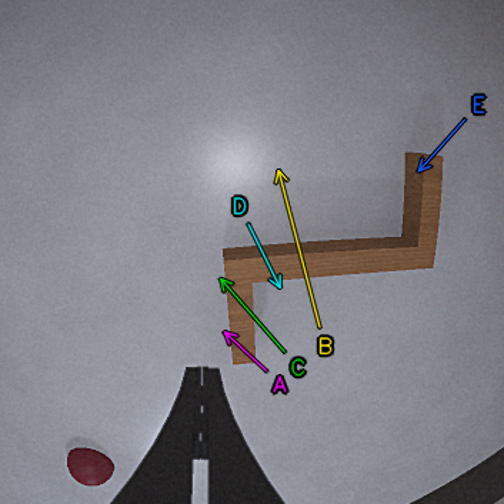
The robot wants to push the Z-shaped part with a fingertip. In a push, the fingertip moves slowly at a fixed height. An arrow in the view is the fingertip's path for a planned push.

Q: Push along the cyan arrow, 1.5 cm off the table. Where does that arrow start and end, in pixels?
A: From [248, 224] to [279, 287]

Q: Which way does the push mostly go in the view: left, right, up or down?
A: down

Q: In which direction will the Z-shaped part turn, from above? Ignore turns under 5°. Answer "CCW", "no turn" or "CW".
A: CCW
